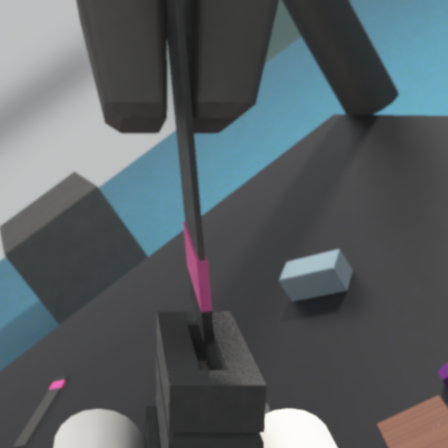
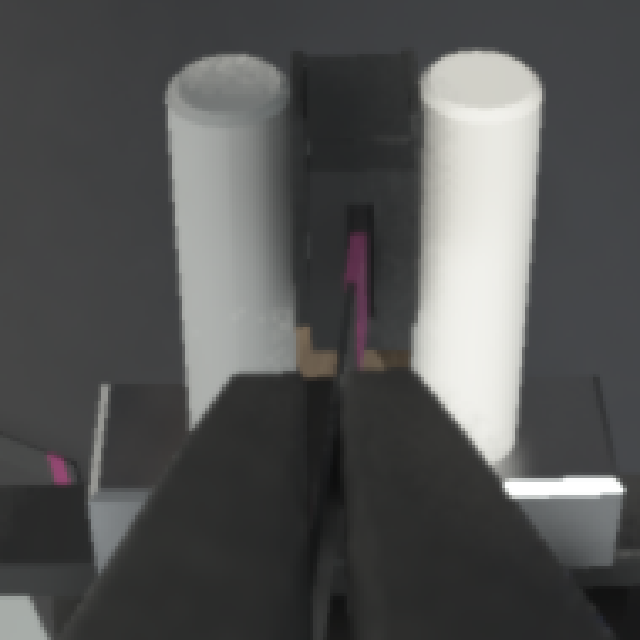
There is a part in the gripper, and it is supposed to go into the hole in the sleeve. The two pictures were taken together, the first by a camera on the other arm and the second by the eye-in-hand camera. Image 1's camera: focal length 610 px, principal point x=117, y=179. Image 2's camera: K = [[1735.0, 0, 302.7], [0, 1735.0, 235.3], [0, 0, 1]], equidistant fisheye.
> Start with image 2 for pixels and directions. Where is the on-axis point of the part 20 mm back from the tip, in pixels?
x=341, y=417
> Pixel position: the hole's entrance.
x=362, y=263
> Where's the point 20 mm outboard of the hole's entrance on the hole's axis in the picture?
x=371, y=399
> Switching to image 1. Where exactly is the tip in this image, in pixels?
x=201, y=317
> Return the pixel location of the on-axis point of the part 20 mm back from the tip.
x=186, y=153
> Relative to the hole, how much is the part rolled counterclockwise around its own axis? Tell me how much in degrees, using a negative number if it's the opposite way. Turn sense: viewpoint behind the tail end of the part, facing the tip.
1
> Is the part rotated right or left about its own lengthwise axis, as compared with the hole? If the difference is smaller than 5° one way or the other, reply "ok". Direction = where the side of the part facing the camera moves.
ok
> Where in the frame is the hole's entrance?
x=204, y=343
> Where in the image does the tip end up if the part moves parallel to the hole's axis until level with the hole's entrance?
x=201, y=333
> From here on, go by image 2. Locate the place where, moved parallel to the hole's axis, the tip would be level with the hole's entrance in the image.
x=362, y=238
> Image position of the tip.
x=363, y=250
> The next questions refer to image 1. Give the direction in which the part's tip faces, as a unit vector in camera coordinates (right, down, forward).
[0.12, 0.94, 0.31]
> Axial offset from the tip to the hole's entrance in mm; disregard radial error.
2 mm
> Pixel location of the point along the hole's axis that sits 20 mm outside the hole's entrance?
x=208, y=168
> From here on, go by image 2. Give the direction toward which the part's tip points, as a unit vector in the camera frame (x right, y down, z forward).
[0.11, -0.65, 0.75]
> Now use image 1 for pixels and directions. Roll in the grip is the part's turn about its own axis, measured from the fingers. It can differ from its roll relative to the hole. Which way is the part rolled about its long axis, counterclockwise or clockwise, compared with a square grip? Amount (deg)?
1° counterclockwise
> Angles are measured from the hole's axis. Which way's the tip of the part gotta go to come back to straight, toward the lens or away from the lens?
Toward
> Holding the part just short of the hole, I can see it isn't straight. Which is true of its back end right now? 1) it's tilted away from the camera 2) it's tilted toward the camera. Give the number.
2
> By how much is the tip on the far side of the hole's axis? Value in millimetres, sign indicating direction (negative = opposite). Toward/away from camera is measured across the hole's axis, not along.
3
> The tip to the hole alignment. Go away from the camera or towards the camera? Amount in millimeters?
3 mm towards
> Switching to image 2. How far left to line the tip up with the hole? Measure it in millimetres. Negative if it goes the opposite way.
0
